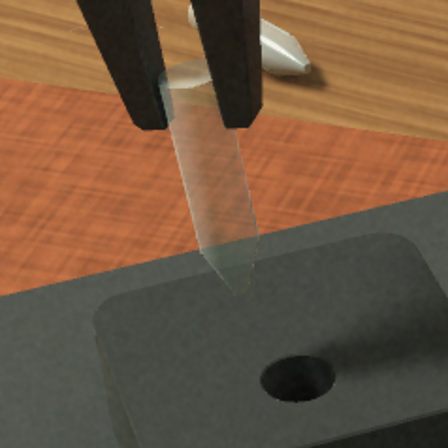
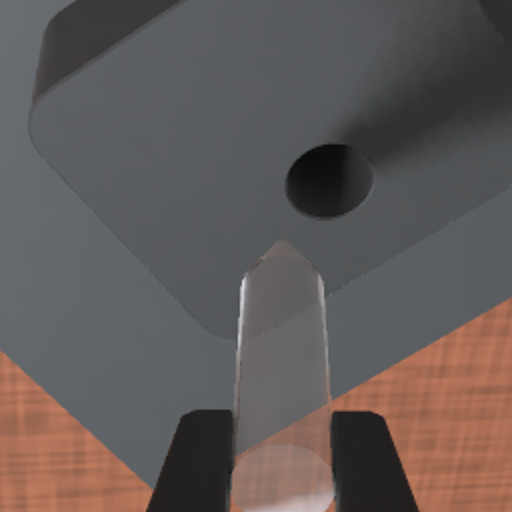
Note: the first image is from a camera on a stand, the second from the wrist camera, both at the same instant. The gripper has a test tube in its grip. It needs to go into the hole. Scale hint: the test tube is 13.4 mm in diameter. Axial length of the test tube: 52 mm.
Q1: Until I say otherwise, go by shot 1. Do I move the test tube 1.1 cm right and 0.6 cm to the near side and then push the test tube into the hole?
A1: No. Tilt the test tube's back end 5.4° right and 6.4° to the near side, pivoting on its tip. Then make that move, and guide it straight in.
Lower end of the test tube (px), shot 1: [241, 291]
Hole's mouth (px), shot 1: [298, 377]
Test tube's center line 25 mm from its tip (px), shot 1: [217, 191]
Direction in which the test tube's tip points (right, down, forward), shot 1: [0.15, 0.77, 0.62]
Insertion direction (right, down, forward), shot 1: [0.05, 0.71, 0.70]
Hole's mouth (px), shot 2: [330, 182]
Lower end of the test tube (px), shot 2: [282, 248]
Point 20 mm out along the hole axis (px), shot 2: [349, 247]
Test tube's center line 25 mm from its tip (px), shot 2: [282, 343]
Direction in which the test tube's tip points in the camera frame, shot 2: [0.02, -0.37, 0.93]
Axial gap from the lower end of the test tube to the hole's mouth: 2.1 cm
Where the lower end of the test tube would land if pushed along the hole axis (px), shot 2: [268, 178]
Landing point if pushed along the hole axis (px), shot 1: [250, 365]

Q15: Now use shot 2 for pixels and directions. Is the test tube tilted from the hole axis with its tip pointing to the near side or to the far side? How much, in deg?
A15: 5.6° to the far side

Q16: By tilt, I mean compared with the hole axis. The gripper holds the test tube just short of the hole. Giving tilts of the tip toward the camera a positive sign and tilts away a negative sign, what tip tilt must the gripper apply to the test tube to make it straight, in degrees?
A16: +5.6°
